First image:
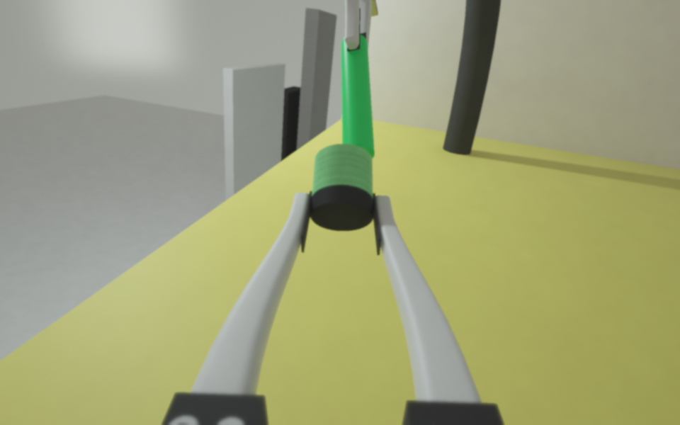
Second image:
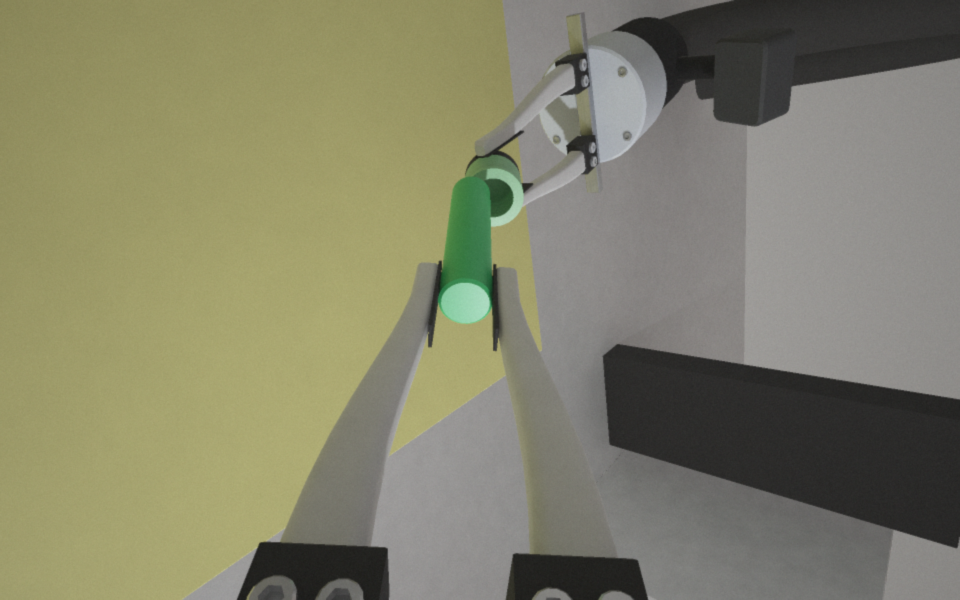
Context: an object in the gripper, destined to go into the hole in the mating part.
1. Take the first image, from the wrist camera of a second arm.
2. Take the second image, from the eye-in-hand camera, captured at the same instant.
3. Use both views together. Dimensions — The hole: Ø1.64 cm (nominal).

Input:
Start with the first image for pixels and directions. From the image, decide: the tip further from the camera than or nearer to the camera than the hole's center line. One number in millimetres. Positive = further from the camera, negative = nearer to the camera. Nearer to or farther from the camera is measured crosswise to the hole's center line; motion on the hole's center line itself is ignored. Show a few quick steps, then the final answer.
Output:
The first image: tip at (358, 156), hole at (343, 161)
The second image: tip at (471, 193), hole at (493, 198)
Let g be the gap along the axis, d the offset away from the first image's camera, and s the offset to the right in the first image
s ≈ 6.4 mm
In the first image it looks 2.6 mm out along the axis: 0.81 g - 0.58 d + 0.01 s = 2.6
In the second image it looks -8.3 mm across the axis (right is positive): -0.99 d - 0.14 s = -8.3
Solving: g = 8.5 mm, d = 7.5 mm
=> 7.5
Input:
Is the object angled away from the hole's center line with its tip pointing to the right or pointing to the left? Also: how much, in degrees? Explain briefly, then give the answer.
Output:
Tip at (358, 156)
50 mm back along its center line: (355, 76)
If it were straight, that would be at (359, 76)
The difference has a component of 3.9 px to the left
At about 1.97 px/mm, that's 3.9 / 1.97 = 2.0 mm
Its back end leans asin(2.0 / 50) = 2° that way, so its tip points to the right
=> Right, 2 degrees
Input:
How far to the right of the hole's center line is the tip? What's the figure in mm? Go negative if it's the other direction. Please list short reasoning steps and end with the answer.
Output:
Tip at (358, 156), hole at (343, 161)
Gap along the axis ≈ 8.5 mm
Pushed straight in, it lands at (358, 172)
Its miss has a component of 15.2 px to the right
Scale that way ≈ 2.36 px/mm
Offset = 15.2 / 2.36 = 6.4 mm
=> 6.4
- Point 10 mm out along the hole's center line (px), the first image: (344, 142)
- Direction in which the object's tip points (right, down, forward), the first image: [0.01, 0.88, -0.48]
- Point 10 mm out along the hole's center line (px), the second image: (493, 207)
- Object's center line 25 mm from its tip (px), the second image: (469, 222)
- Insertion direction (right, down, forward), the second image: [0.01, -0.52, 0.86]
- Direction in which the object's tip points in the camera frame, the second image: [0.01, -0.55, 0.83]
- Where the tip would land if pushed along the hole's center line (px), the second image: (471, 186)
